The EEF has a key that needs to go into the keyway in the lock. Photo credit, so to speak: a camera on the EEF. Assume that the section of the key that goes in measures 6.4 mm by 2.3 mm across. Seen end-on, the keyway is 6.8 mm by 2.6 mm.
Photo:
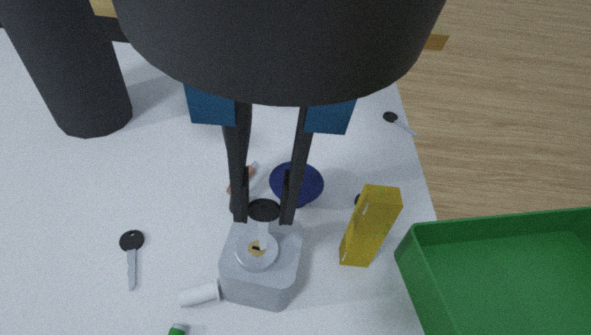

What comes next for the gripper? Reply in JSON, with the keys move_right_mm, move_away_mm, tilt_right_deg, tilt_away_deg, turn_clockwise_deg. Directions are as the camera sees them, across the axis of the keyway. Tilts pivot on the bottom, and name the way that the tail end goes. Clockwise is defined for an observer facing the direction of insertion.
{"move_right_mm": -2.9, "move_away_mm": 2.0, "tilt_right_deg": 0, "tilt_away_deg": -1, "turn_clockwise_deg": 11}
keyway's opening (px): (257, 248)
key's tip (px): (261, 248)
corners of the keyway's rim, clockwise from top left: (252, 245), (262, 247), (261, 251), (251, 249)
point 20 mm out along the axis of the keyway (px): (257, 232)
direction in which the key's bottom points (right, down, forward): [-0.11, 0.69, 0.71]
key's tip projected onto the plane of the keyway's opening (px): (261, 251)
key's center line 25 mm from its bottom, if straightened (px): (262, 228)
